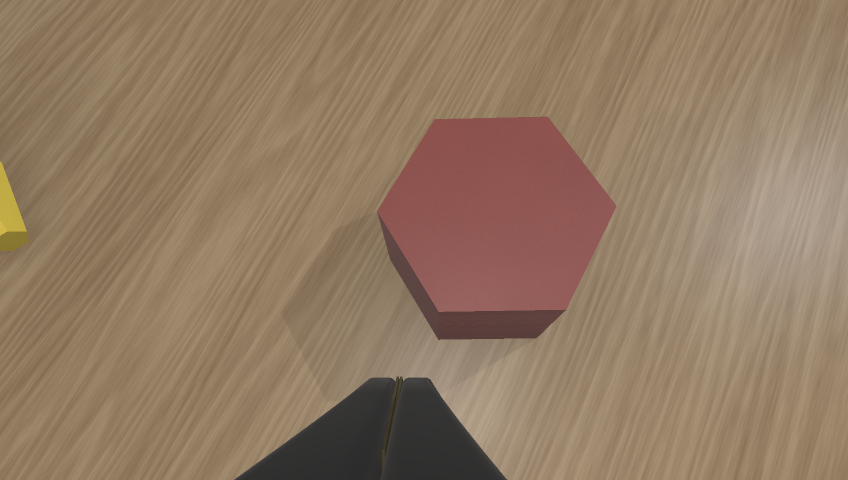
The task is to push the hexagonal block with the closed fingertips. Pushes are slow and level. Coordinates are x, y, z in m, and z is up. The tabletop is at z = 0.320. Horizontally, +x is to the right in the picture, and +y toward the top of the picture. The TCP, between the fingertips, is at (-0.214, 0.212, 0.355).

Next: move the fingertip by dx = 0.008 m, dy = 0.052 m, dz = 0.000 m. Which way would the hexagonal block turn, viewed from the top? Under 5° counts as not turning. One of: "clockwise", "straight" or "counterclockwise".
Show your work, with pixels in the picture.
The push goes from (399, 396) to (433, 196).
In the picture, it goes mostly up.
The center of mass is at (489, 236). Projected to the push's height, it's at (493, 218).
The push's line passes left of the center of mass.
Pushing up, left of the center of mass, turns it clockwise.
Answer: clockwise
